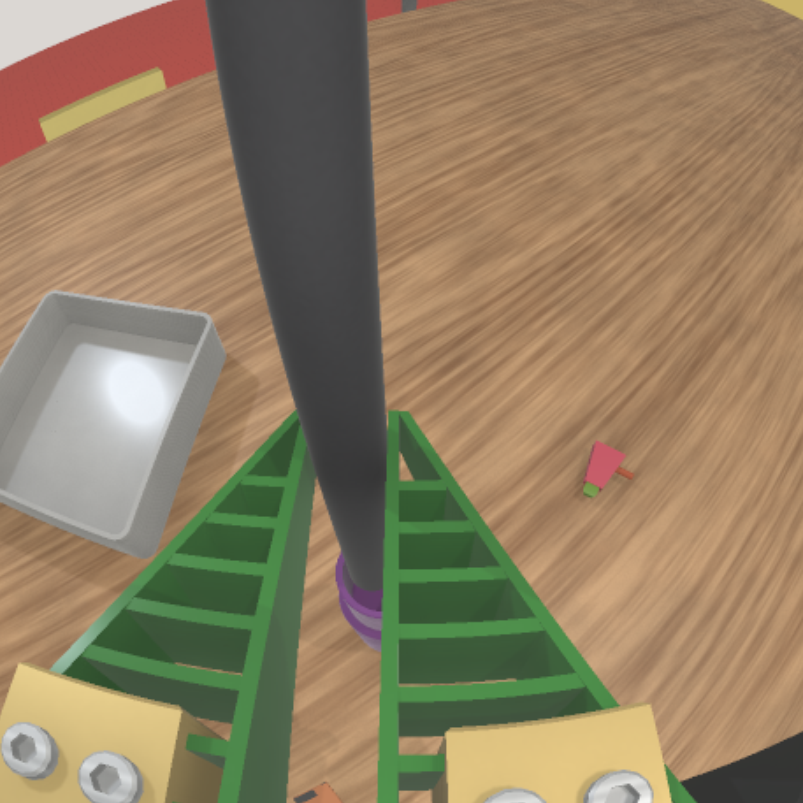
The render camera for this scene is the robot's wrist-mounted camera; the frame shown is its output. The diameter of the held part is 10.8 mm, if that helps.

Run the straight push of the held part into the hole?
No. Swing the held part's rear end 4.3 degrees down in the image, pivoting on its tip. Then push it straight in.
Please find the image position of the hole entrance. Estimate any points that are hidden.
x=384, y=572
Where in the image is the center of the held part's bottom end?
x=372, y=569
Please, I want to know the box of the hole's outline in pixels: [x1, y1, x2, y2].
[342, 533, 426, 611]
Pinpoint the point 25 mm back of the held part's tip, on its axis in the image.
x=365, y=533
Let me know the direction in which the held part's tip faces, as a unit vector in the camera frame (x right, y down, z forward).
[0.01, 0.73, 0.68]
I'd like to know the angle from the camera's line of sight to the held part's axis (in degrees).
16.7
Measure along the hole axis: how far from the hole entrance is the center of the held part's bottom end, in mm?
Hard to tell when looking along the axis: roughly 0 to 5 mm. A look from the side would settle it.
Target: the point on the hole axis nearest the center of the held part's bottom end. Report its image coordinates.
x=383, y=569
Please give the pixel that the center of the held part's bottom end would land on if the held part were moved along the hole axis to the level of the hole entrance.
x=372, y=571
